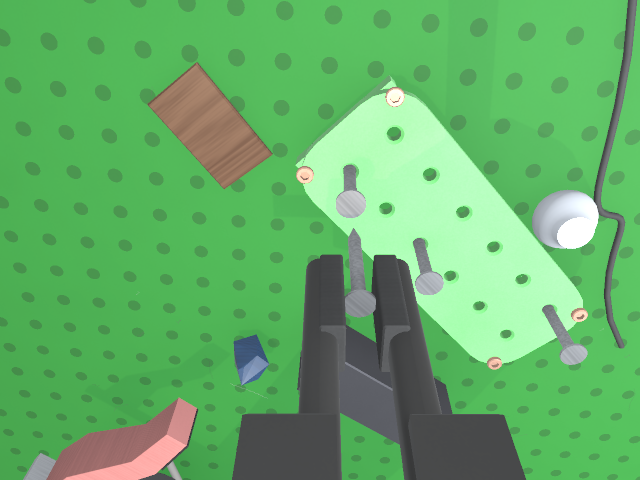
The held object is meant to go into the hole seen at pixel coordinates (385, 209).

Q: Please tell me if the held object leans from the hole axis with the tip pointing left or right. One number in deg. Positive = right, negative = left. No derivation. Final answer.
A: -1

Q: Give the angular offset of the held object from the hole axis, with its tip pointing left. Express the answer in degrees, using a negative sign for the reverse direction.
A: 1

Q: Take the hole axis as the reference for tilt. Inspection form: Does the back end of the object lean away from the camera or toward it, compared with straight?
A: The back end leans 4° away from the camera.

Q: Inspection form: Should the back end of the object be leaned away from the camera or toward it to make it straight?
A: The back end should be leaned 4° toward the camera.

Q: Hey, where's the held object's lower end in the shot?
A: (353, 228)

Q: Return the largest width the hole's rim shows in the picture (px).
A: 13 px

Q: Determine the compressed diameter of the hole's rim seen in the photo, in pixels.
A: 12 px

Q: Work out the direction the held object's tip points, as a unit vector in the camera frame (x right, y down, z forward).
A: [0.00, -0.57, 0.82]

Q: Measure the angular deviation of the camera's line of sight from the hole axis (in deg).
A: 27°

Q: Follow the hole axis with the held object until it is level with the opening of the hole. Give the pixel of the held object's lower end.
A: (352, 211)
